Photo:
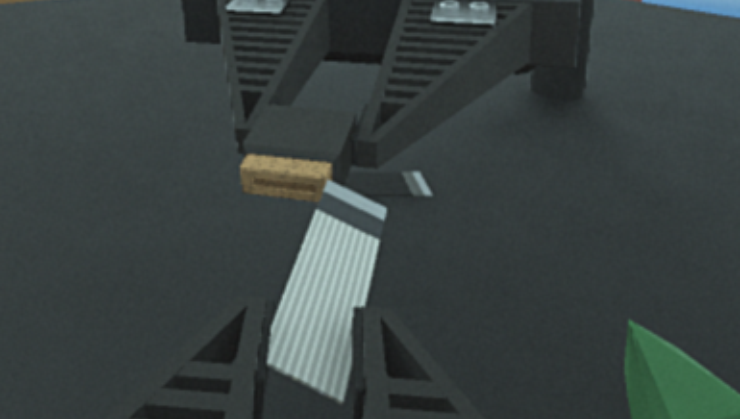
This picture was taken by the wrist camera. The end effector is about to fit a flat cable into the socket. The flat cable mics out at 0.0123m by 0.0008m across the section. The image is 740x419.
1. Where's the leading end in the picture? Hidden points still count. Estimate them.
(356,195)
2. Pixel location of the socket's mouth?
(282,186)
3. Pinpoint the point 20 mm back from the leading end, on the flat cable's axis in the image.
(336,260)
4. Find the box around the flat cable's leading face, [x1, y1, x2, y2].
[326, 179, 386, 211]
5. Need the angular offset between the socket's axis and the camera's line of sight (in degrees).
38.8
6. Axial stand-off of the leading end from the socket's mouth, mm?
0 mm
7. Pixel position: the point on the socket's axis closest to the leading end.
(282,186)
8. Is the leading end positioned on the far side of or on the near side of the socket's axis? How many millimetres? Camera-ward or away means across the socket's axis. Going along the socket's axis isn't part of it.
5 mm to the near side
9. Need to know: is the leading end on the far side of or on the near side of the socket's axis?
Near side
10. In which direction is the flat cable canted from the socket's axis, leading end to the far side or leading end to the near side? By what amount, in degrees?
4.4 deg to the far side
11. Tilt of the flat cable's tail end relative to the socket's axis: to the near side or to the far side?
Near side
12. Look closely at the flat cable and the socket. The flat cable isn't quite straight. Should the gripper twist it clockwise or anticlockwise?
anticlockwise
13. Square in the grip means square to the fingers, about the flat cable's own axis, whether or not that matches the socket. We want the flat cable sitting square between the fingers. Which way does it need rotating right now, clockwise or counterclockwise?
It needs rotating counterclockwise, by 18.5°.
